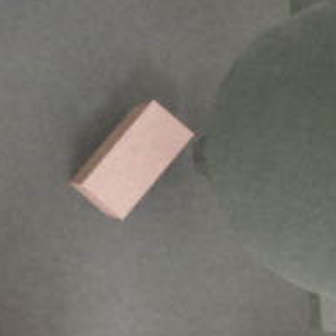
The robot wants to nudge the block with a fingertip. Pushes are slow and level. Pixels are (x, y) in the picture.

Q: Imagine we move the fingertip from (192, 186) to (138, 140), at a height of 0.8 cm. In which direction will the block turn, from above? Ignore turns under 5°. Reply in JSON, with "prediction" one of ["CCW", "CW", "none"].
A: {"prediction": "CCW"}
